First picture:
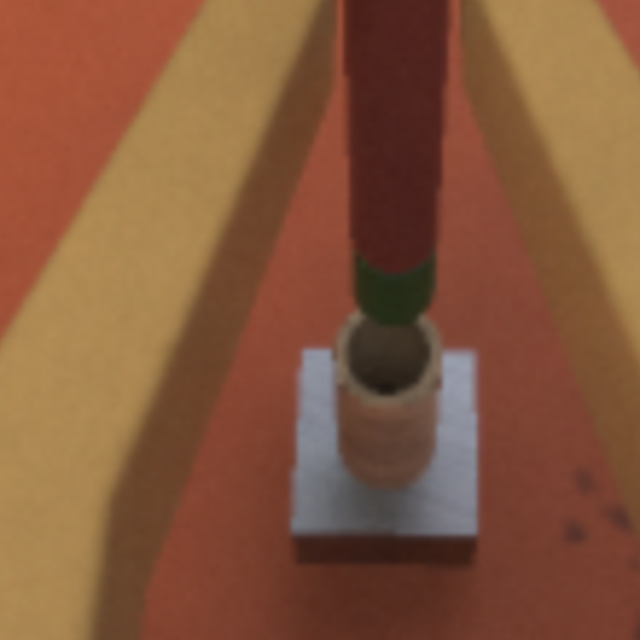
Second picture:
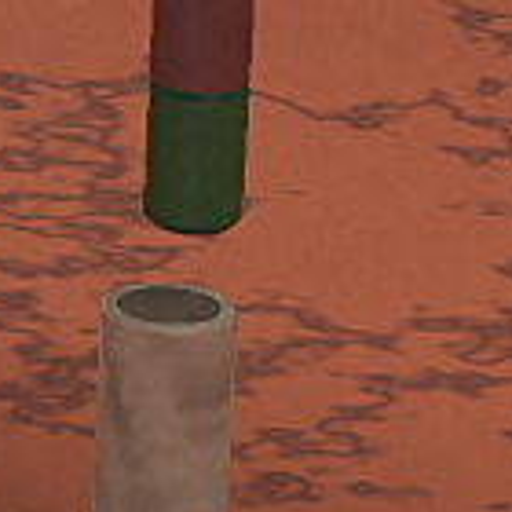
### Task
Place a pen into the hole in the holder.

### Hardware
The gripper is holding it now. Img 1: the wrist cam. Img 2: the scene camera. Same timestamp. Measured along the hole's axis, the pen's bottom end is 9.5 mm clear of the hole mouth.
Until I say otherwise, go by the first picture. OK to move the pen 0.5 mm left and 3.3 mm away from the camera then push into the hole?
No. That move goes the wrong way. Move the pen 0.5 mm left and 3.3 mm toward the camera. Then slide it straight in.
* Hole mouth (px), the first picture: (388, 352)
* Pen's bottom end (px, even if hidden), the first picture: (393, 290)
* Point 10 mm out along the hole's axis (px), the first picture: (388, 316)
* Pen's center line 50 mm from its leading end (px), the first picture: (396, 46)
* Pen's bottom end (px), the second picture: (192, 222)
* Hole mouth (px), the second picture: (169, 305)
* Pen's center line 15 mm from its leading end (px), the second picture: (200, 71)
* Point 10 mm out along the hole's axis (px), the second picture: (174, 207)
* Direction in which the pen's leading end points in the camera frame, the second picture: [-0.08, 0.89, 0.45]
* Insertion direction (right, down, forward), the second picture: [-0.08, 0.89, 0.45]
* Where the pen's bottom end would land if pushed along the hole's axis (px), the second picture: (187, 316)
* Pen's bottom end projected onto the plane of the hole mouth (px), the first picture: (393, 326)
